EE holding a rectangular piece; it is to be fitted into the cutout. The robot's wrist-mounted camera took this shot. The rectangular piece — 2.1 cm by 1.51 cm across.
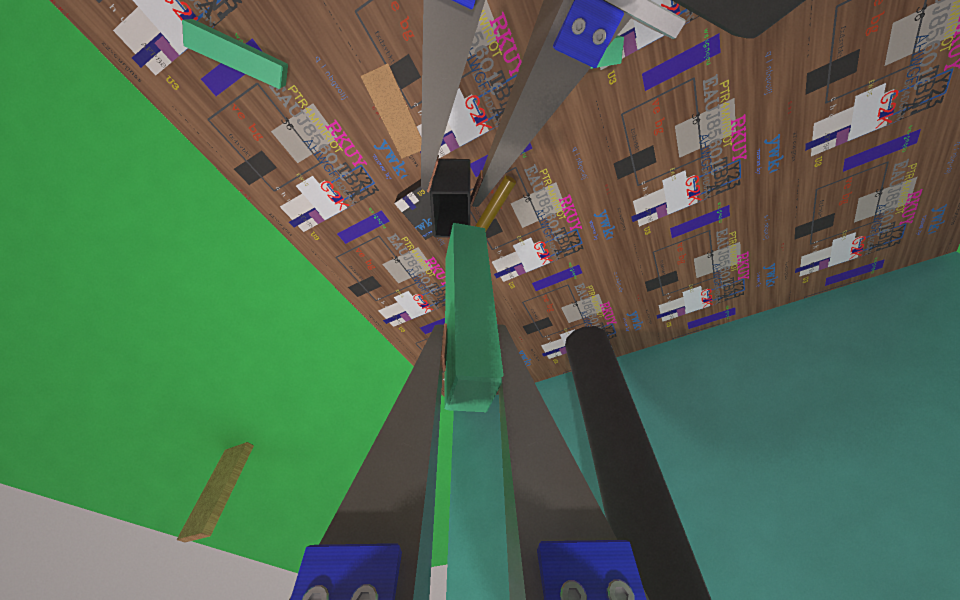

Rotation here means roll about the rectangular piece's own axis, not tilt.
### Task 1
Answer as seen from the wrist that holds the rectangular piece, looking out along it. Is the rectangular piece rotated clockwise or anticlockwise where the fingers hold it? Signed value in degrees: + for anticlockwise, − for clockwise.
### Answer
-12
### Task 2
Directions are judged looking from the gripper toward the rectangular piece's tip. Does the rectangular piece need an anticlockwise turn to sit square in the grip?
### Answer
Yes
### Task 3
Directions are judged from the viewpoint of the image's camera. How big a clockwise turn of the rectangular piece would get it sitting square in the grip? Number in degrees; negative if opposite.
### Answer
-12
